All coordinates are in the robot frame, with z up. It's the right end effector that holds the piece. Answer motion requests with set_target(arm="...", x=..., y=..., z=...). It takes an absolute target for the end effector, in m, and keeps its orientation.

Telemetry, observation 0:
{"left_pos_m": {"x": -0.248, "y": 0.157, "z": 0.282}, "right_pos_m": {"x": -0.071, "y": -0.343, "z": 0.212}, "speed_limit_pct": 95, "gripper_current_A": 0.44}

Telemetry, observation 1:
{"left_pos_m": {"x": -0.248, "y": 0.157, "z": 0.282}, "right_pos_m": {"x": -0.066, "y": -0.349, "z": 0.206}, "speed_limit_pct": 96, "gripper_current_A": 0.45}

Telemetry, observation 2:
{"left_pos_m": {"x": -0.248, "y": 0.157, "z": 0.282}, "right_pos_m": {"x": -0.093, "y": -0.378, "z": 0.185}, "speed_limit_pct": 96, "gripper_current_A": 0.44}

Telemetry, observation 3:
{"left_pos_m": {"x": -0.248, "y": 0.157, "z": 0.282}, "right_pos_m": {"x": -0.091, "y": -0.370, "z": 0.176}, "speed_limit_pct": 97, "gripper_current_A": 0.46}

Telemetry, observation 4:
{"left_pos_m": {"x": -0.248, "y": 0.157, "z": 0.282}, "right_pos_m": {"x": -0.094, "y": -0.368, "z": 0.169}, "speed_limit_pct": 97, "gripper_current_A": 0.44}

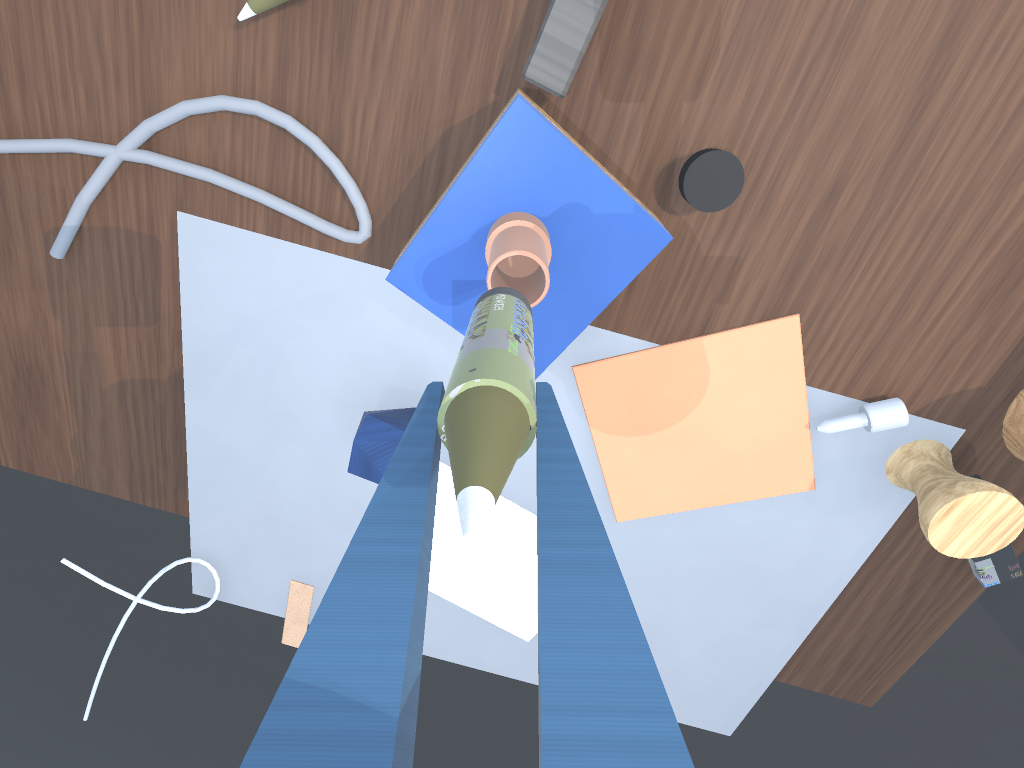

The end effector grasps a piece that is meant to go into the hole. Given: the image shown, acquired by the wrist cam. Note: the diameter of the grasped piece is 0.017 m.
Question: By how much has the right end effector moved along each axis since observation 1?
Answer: {"x": -0.028, "y": -0.019, "z": -0.037}
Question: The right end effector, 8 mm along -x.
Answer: set_target(arm="right", x=-0.102, y=-0.368, z=0.169)
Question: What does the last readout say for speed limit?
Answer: 97%
